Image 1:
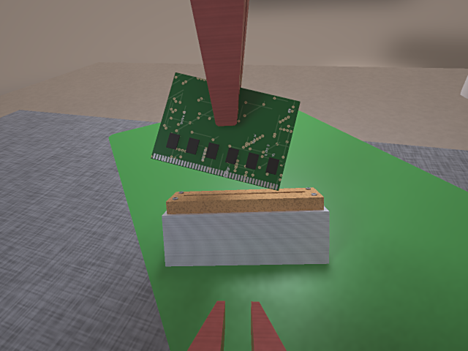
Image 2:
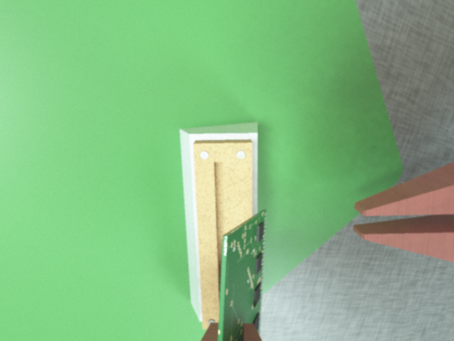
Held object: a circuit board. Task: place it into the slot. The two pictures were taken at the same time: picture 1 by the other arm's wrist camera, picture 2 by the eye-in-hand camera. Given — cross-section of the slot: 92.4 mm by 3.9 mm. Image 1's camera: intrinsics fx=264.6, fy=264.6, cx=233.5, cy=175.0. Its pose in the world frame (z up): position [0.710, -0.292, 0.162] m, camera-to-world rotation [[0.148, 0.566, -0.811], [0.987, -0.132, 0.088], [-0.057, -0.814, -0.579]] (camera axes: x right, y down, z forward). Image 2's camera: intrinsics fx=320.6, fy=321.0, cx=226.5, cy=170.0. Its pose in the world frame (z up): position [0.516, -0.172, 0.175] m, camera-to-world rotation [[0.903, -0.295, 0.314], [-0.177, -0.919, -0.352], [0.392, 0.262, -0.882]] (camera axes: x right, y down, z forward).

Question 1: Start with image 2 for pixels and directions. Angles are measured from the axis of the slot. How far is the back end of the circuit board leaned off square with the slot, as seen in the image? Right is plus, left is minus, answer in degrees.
-16°

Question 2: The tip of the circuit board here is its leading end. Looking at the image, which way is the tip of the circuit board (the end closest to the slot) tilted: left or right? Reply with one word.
right

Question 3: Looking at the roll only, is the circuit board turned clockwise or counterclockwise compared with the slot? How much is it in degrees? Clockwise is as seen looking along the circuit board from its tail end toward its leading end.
1° clockwise

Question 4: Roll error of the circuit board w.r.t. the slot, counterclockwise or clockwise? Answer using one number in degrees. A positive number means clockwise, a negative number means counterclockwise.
1

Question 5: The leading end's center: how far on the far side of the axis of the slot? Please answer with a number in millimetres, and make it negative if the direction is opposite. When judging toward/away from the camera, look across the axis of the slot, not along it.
19.5

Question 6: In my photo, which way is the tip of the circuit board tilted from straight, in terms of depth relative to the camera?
Away from the camera

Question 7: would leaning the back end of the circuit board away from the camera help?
yes

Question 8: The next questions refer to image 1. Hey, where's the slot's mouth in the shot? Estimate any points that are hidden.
(243, 193)

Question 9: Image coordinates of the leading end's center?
(213, 174)

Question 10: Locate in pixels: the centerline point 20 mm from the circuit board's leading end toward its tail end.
(221, 146)

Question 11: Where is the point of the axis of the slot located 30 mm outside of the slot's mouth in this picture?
(242, 154)

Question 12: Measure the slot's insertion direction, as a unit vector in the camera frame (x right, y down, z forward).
[0.04, 0.98, 0.18]

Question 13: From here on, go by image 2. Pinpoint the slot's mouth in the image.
(220, 245)

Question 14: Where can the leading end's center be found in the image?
(260, 300)

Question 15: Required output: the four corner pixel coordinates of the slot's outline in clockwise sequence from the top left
(214, 162), (222, 162), (226, 316), (219, 316)

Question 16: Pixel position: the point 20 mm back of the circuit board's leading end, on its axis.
(250, 318)

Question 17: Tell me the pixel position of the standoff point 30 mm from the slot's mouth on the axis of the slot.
(217, 280)

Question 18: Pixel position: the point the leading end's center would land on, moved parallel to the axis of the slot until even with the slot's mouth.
(257, 276)

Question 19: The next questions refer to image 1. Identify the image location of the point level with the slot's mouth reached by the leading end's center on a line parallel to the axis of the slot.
(215, 201)
